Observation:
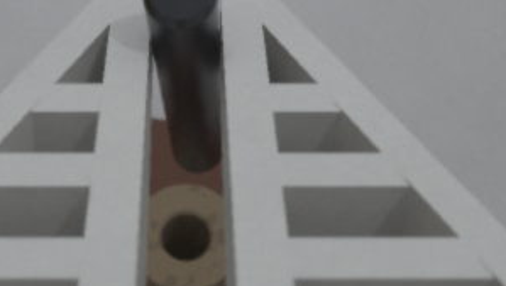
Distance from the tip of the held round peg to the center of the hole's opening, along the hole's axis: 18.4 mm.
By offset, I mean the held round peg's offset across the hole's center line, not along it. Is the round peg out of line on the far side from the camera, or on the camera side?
On the far side from the camera, 3.7 mm.
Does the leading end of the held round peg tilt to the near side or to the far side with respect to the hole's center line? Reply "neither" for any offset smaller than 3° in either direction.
Far side
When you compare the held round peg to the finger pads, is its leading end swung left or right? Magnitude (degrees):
Right, 2°
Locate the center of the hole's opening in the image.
[185, 236]
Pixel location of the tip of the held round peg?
[198, 149]
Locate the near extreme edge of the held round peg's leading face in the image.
[197, 169]
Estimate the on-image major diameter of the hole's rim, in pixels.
50 px
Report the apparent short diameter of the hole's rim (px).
47 px
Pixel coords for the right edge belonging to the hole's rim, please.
[210, 236]
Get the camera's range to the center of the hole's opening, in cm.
13.4 cm
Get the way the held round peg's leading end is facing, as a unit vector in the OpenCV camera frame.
[0.04, 0.35, 0.94]
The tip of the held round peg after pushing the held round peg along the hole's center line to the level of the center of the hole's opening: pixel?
[196, 207]
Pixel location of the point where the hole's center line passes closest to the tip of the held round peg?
[185, 181]
